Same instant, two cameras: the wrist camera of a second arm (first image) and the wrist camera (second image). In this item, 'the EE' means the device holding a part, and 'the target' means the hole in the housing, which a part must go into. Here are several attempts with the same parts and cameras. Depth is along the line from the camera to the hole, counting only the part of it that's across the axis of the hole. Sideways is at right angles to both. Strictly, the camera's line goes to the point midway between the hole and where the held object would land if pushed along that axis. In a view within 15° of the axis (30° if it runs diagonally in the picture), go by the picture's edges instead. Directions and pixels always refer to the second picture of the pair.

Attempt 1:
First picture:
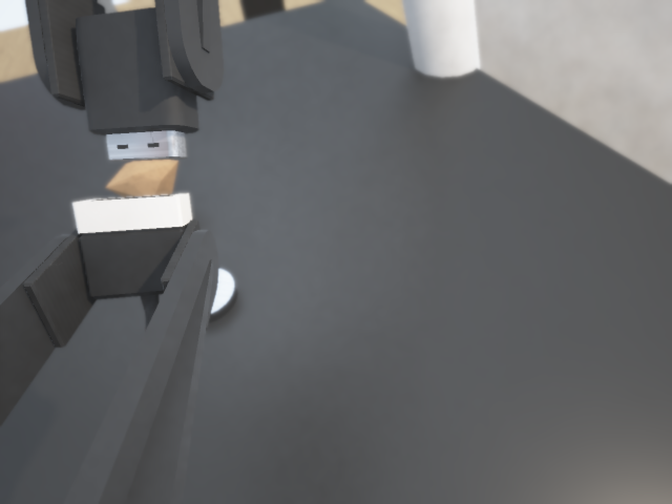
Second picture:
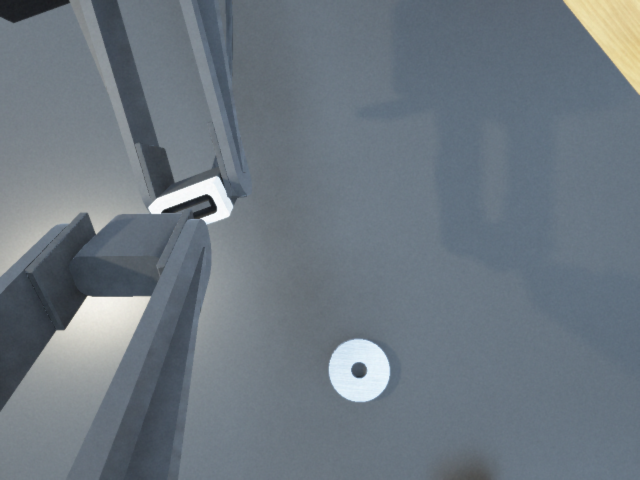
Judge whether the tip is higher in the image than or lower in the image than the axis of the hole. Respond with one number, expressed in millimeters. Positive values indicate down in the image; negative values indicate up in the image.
0.1
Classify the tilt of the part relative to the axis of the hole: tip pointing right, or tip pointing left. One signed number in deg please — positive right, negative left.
1
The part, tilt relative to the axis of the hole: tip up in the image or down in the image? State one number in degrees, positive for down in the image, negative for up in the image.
-2
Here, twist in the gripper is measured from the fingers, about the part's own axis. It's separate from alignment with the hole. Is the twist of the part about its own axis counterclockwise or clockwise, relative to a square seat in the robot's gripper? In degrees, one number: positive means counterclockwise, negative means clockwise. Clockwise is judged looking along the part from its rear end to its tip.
0
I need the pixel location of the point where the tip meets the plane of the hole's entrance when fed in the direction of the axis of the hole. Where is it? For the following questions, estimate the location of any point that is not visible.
(172, 211)

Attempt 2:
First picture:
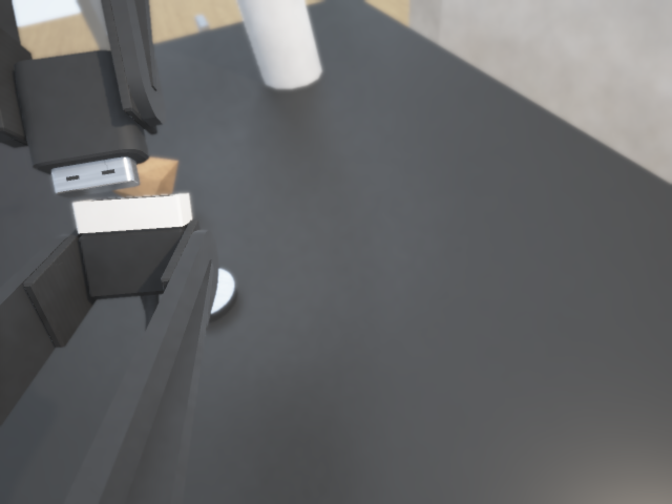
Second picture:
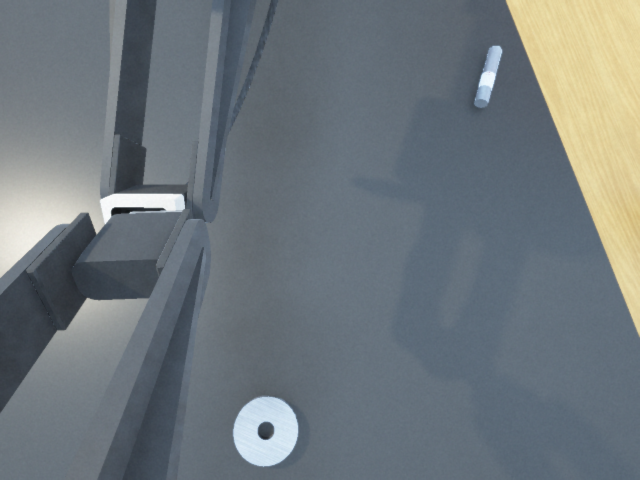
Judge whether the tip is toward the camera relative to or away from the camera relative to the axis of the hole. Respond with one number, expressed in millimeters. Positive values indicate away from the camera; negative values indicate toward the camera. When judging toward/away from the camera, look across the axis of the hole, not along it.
-6.8
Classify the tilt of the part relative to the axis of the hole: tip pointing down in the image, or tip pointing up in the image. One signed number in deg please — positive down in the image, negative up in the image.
-14
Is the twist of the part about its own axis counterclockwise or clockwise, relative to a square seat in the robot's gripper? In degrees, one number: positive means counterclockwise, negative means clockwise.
0
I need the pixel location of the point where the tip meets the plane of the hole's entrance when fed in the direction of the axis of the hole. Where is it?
(163, 217)

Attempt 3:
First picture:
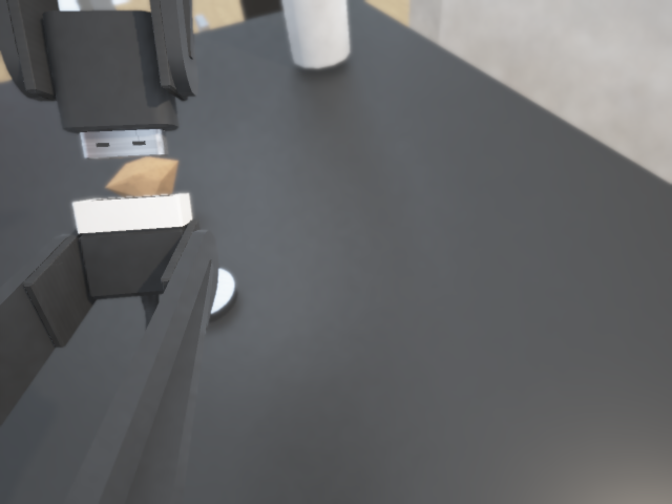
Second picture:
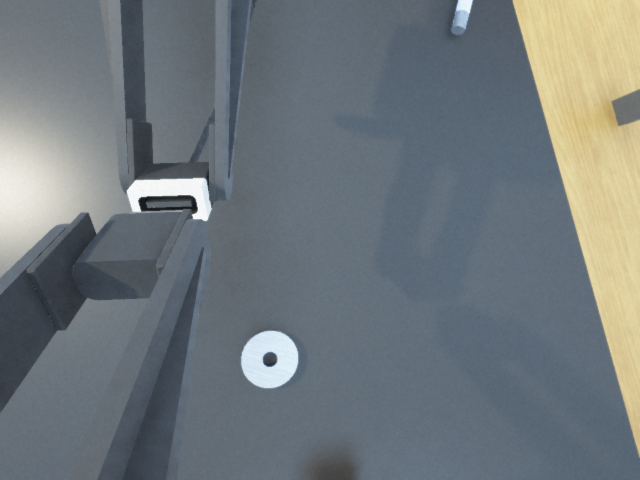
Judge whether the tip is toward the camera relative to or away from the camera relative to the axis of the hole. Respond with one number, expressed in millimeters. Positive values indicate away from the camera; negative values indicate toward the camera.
0.0
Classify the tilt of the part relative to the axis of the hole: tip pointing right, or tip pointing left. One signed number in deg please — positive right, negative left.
0
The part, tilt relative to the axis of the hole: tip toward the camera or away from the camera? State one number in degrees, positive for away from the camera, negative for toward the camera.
0
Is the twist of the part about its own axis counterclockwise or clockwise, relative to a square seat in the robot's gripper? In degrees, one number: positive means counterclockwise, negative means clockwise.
0
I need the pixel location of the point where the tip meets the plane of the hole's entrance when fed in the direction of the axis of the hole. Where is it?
(168, 205)
